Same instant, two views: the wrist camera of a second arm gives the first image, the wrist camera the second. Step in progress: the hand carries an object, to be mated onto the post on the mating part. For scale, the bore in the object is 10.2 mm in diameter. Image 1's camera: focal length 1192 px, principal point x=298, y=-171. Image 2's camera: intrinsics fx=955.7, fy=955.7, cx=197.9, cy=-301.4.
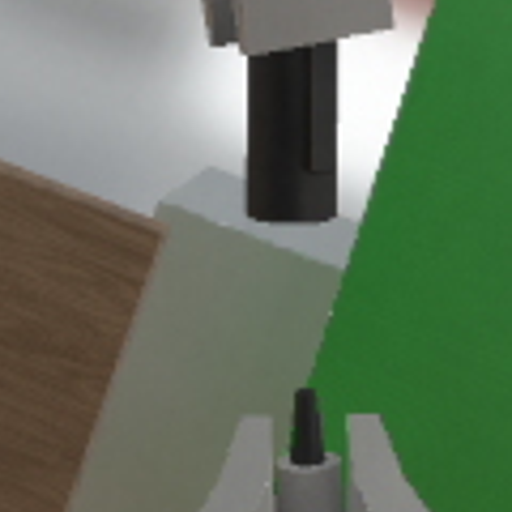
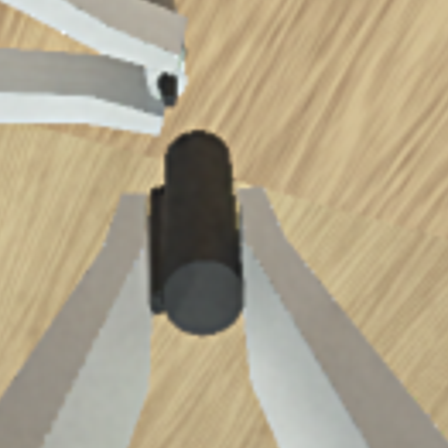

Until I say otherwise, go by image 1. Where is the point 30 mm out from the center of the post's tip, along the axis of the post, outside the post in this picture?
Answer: x=295, y=158

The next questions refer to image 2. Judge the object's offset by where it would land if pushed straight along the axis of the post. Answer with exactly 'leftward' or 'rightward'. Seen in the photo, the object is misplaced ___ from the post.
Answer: rightward

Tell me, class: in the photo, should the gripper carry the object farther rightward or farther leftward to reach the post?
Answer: It should carry it farther leftward.

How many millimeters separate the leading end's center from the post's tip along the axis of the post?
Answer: 22.1 mm

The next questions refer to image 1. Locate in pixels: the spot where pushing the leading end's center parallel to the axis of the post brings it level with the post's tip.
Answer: x=298, y=385

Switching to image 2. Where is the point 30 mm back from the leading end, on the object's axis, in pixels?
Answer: x=202, y=277

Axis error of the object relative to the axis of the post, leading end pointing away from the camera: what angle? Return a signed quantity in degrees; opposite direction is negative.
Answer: -1

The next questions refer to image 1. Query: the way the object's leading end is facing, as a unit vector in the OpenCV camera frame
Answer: [-0.01, 0.99, -0.13]

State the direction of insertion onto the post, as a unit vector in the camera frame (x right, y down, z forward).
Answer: [0.05, 0.98, -0.20]

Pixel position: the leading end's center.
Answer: x=291, y=215

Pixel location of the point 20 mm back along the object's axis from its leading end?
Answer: x=293, y=69

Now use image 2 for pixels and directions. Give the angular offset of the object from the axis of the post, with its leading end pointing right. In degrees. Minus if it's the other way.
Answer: 5

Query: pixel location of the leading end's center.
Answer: x=197, y=160

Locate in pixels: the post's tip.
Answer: x=170, y=101

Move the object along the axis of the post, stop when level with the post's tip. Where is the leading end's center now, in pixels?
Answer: x=185, y=100

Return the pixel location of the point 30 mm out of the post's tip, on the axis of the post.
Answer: x=184, y=187

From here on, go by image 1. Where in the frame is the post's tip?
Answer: x=305, y=391
